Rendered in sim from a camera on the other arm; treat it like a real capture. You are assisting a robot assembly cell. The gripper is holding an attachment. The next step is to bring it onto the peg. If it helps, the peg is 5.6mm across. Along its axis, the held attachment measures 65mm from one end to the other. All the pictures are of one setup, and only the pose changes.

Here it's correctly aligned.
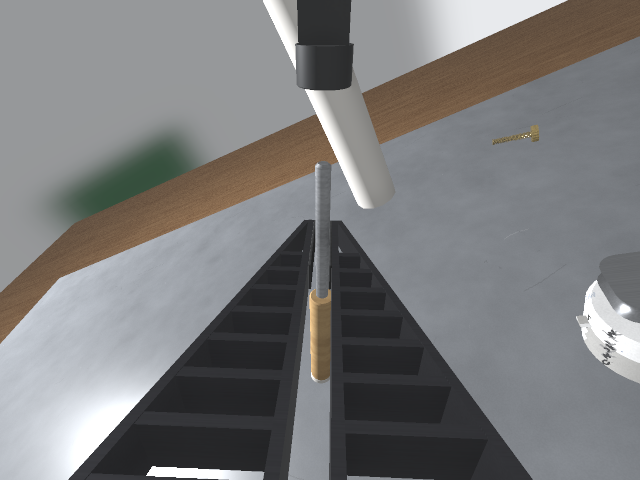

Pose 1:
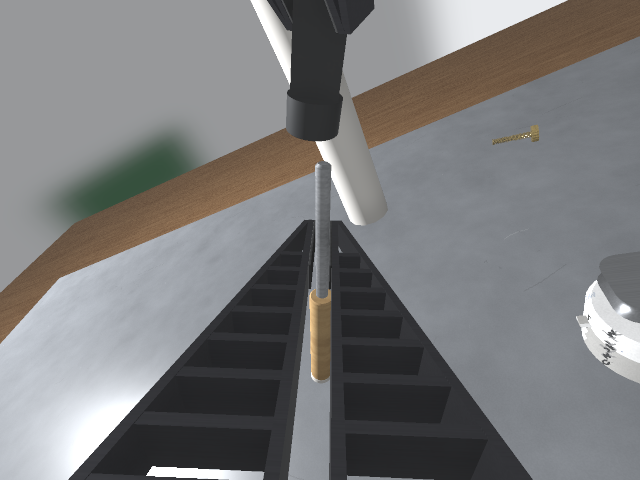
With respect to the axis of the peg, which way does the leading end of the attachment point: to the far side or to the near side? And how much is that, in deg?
6° to the far side
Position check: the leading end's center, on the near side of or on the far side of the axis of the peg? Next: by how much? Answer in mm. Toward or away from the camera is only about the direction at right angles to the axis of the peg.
3 mm to the near side

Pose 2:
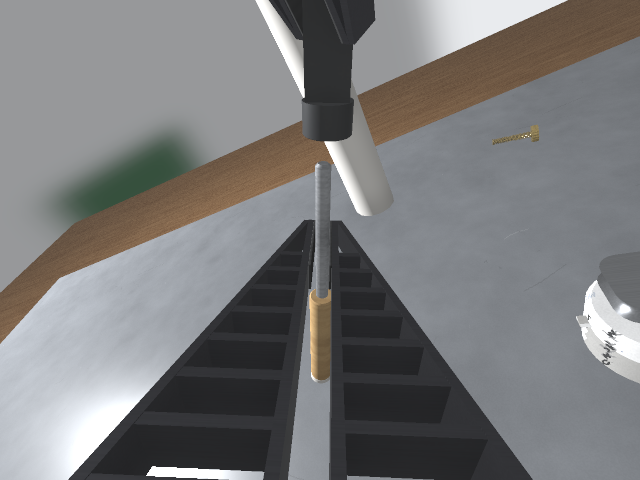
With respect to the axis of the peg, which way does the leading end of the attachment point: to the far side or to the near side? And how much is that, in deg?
0°
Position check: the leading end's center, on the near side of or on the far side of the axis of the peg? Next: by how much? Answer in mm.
2 mm to the far side

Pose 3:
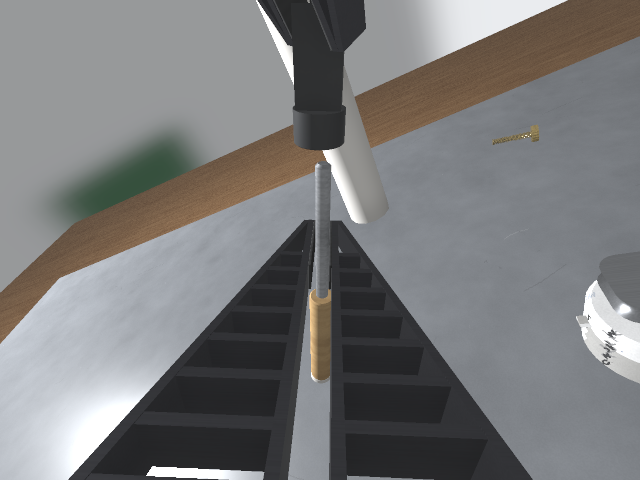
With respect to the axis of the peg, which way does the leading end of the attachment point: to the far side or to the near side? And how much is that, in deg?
0°
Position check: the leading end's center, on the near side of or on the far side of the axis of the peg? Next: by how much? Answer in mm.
1 mm to the near side
